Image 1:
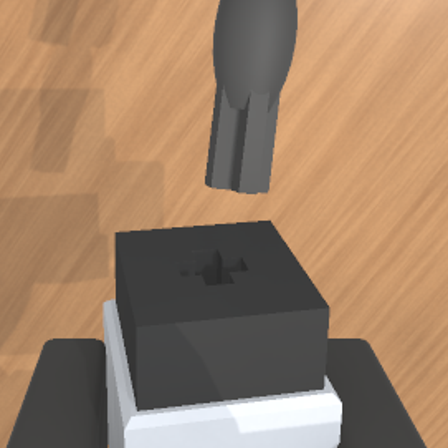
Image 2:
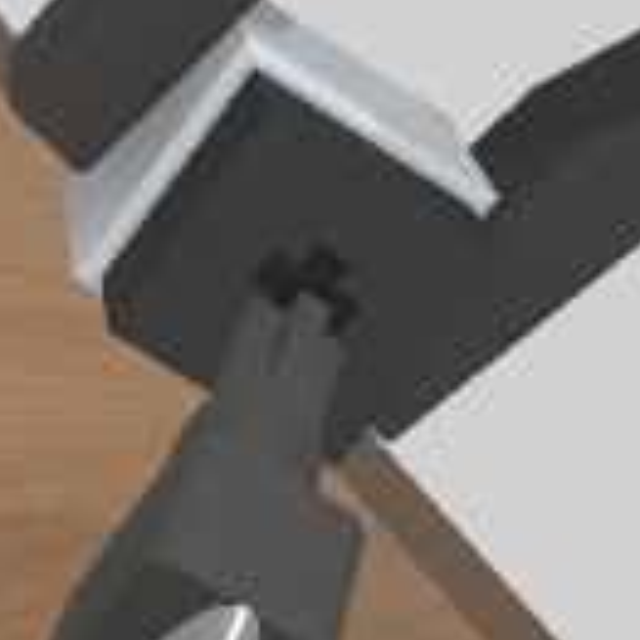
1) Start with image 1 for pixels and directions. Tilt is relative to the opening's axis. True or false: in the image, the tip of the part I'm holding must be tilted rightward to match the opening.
True

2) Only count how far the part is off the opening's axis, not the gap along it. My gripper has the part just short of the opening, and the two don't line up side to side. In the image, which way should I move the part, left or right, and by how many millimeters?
Left, 2.5 mm

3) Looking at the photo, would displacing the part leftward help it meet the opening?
Yes

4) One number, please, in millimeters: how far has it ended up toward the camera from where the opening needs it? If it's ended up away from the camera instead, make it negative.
-0.7 mm

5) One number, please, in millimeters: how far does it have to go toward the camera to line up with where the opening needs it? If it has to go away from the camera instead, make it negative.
+0.7 mm

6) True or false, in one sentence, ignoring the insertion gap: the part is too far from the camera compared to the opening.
True, it is too far from the camera.

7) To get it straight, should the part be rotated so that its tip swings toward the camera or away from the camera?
Away from the camera

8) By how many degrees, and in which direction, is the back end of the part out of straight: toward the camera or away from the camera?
19°, away from the camera
